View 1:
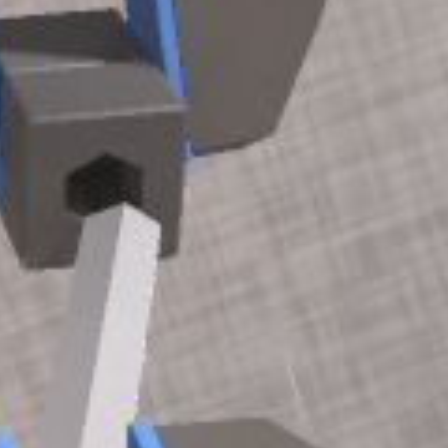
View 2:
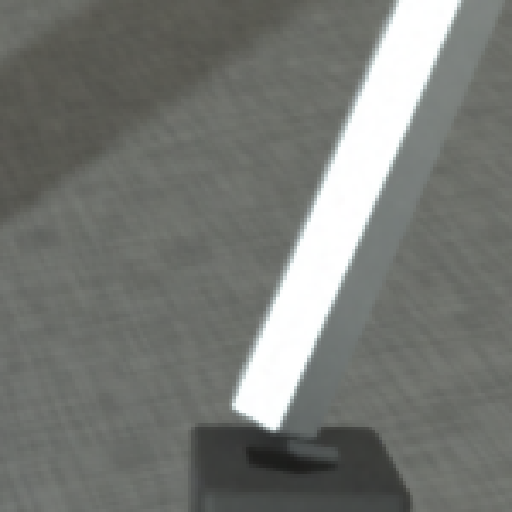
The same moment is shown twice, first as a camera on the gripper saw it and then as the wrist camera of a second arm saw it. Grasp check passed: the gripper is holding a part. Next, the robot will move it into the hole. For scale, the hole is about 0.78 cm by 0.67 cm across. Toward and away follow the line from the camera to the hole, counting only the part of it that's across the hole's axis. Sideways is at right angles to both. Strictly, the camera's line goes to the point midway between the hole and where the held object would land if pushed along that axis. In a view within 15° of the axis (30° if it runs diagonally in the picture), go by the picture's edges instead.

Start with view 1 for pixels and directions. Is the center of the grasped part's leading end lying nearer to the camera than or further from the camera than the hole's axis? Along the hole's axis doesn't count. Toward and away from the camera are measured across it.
Further
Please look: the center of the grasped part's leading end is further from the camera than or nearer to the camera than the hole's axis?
Further
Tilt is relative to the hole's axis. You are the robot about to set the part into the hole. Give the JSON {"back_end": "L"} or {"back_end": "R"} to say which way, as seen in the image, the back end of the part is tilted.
{"back_end": "L"}
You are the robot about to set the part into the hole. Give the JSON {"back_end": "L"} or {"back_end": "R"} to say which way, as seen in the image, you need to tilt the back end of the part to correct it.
{"back_end": "R"}
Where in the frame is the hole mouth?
(103, 191)
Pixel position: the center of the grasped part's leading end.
(121, 237)
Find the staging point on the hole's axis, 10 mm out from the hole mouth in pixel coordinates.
(134, 247)
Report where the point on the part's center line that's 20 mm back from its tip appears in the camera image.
(99, 362)
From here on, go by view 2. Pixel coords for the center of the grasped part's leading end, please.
(270, 420)
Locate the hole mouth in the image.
(293, 456)
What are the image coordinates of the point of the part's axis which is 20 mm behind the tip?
(376, 169)
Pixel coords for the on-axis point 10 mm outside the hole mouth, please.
(300, 324)
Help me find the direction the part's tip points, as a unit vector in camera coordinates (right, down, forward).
[-0.31, 0.90, 0.30]
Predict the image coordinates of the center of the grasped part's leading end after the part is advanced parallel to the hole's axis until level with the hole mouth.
(269, 439)
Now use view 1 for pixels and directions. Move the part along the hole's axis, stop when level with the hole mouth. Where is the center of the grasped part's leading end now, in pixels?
(117, 229)
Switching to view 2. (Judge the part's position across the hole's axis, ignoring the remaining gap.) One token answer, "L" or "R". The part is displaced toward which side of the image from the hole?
L
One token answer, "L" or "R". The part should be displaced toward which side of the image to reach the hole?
R
